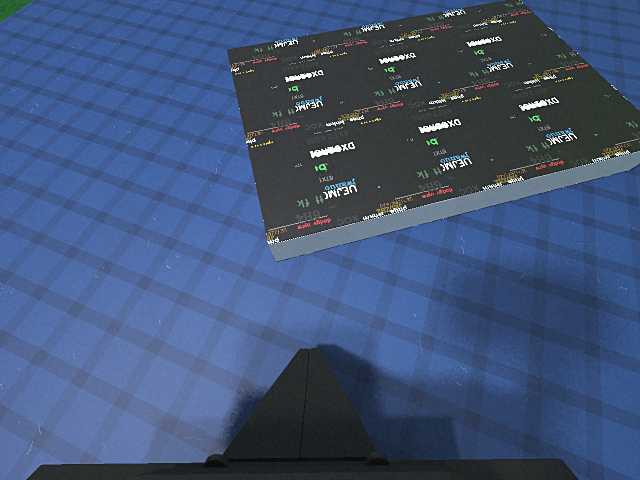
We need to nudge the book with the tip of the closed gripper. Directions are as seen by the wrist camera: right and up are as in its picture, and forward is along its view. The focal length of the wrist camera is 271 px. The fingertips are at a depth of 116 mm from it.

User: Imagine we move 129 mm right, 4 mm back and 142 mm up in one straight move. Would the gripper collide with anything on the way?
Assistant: No.

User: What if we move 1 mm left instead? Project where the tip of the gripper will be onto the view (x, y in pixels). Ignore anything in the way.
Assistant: (308, 353)
